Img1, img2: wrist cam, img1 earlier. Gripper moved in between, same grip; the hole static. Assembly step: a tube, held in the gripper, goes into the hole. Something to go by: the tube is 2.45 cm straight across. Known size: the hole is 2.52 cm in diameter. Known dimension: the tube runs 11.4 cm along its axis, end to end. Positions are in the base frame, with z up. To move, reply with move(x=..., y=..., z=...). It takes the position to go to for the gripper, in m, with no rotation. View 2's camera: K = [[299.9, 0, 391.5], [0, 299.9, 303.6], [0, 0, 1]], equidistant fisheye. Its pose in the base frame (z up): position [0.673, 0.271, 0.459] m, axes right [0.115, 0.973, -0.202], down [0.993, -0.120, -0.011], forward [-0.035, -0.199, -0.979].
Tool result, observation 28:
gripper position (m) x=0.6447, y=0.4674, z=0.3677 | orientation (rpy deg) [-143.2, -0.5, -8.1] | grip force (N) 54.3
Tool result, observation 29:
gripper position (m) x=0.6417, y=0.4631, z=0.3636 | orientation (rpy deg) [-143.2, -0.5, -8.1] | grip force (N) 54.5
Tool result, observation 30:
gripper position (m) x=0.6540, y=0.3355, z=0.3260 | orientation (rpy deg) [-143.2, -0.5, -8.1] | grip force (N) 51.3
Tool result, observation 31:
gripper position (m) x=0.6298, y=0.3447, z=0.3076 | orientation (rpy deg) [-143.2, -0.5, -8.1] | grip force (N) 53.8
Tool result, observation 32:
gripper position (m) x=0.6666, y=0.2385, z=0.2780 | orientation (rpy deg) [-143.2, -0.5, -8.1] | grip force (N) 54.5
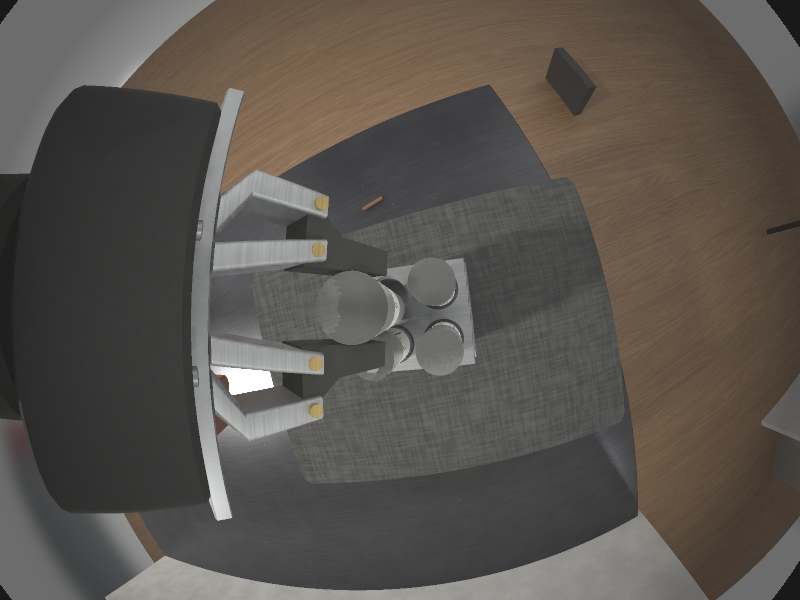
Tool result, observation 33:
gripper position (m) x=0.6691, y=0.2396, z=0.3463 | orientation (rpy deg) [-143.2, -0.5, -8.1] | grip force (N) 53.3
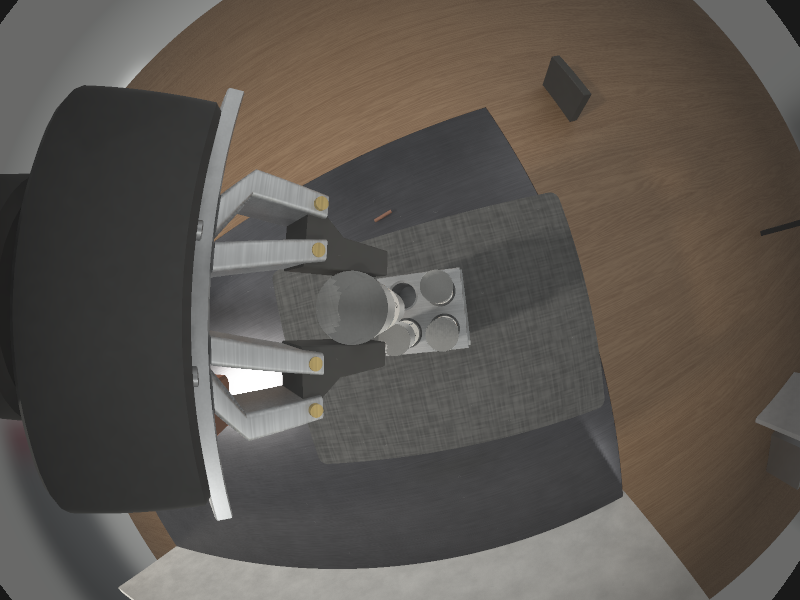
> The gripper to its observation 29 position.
move(x=0.6417, y=0.4631, z=0.3636)
